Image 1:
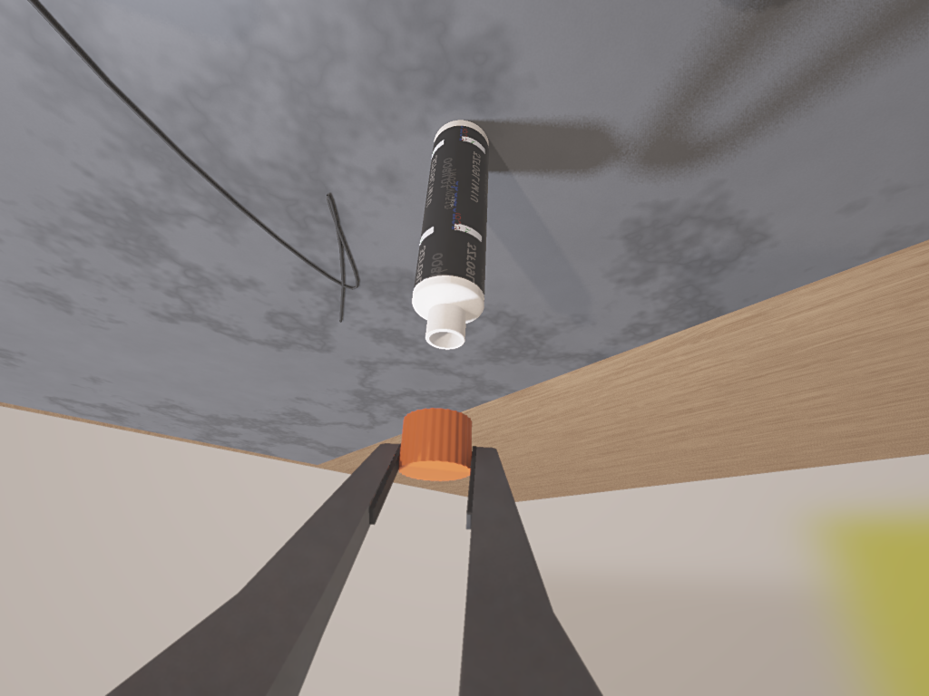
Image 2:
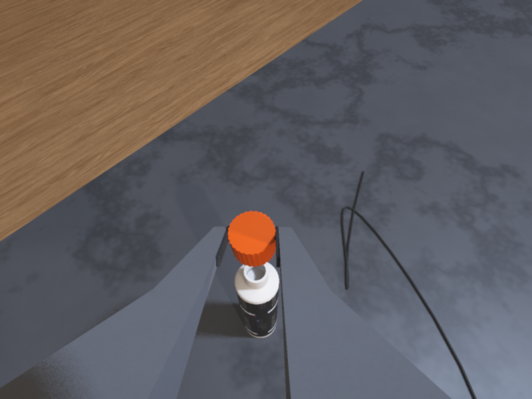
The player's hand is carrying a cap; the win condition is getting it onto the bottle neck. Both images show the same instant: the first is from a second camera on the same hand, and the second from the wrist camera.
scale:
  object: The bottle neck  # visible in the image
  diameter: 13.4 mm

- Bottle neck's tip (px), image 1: (445, 340)
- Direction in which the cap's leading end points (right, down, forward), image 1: [0.01, -0.85, 0.53]
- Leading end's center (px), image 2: (254, 245)
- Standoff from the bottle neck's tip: 29 mm
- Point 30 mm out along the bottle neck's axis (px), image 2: (253, 246)

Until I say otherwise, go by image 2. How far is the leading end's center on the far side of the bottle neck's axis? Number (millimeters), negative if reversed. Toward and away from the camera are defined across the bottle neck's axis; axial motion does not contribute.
1
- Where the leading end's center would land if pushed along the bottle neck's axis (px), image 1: (444, 341)
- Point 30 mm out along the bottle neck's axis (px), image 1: (438, 424)
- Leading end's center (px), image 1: (437, 421)
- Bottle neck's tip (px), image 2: (255, 270)
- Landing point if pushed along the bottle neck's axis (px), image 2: (256, 269)
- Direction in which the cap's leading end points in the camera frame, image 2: [0.06, 0.51, 0.86]
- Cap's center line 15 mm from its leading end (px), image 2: (251, 232)
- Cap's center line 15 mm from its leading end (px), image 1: (435, 470)

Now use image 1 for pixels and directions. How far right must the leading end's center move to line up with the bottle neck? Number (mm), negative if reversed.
0
